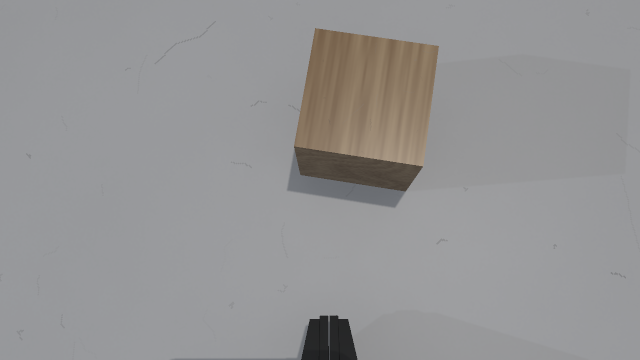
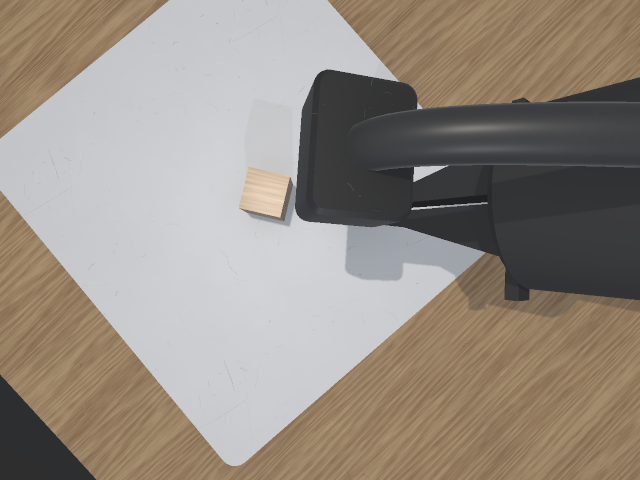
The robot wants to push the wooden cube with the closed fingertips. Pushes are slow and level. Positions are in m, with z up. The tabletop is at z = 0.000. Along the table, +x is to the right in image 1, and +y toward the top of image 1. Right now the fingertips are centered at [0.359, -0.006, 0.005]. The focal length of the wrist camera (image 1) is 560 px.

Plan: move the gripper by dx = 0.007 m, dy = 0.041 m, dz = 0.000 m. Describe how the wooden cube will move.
It slides along with almost no turn.
